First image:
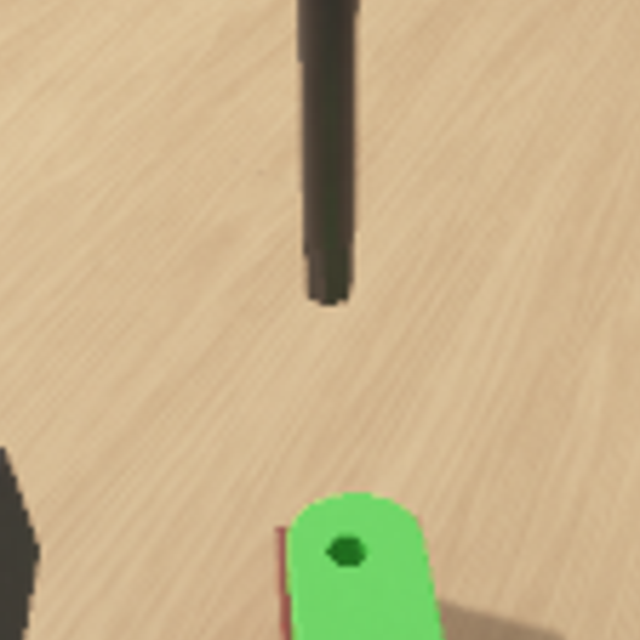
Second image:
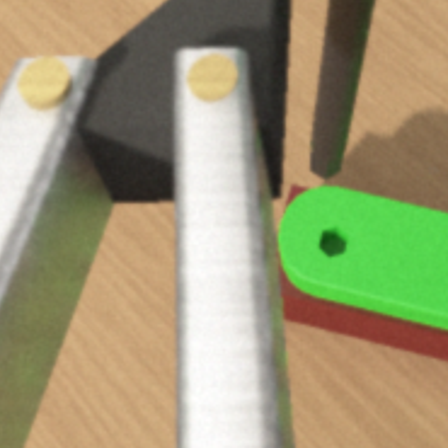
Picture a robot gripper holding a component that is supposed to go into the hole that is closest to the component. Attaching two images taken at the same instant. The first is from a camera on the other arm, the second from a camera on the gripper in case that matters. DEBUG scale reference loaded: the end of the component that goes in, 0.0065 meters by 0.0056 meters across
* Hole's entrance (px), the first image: (347, 550)
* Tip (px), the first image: (329, 292)
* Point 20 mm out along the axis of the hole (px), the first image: (349, 460)
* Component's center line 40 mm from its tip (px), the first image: (328, 21)
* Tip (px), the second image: (325, 163)
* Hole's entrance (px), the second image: (333, 241)
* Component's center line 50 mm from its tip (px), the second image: (345, 42)
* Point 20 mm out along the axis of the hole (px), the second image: (332, 208)
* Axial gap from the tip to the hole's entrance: 50.8 mm
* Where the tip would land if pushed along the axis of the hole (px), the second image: (329, 256)
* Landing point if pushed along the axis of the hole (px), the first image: (327, 551)
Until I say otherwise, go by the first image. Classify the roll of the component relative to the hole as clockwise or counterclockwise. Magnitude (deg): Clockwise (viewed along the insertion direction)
Counterclockwise, 14.0°
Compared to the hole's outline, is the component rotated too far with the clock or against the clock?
against
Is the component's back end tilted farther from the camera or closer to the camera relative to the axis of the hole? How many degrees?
Closer, 4.9°
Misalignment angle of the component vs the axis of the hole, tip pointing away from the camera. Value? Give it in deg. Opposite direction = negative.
4.9
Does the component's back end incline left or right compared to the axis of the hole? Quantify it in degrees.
Left, 0.8°
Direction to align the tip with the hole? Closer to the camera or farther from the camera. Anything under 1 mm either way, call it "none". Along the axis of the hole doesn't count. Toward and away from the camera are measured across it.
none
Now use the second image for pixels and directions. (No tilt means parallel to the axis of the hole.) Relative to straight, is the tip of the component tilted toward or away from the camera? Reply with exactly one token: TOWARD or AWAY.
AWAY
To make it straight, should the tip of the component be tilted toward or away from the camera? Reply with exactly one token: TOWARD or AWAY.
TOWARD
